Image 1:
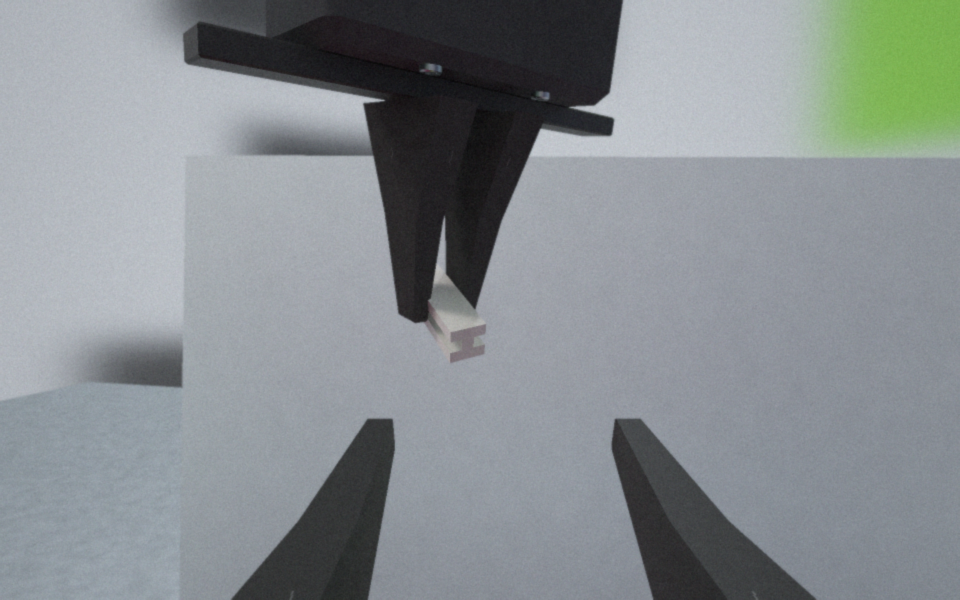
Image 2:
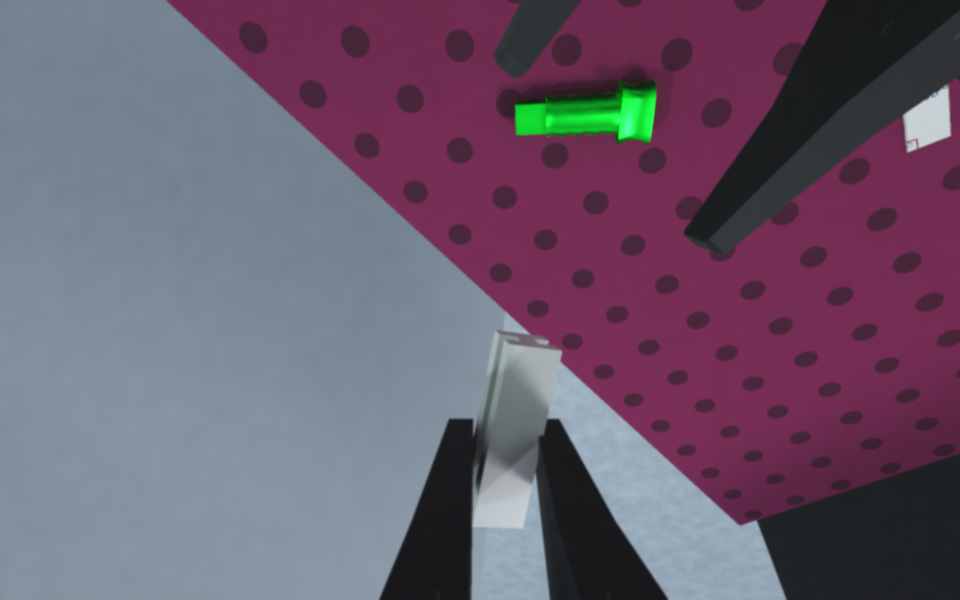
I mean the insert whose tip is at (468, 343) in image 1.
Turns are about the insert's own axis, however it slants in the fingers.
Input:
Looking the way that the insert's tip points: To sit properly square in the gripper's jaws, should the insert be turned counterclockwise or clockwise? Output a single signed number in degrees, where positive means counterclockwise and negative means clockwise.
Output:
13
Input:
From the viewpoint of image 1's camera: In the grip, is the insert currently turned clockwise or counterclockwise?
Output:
counterclockwise
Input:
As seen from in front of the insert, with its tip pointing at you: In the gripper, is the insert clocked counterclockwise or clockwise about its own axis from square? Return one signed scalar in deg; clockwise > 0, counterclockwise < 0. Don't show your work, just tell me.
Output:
-13
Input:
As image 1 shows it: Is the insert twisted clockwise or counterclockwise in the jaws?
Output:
counterclockwise
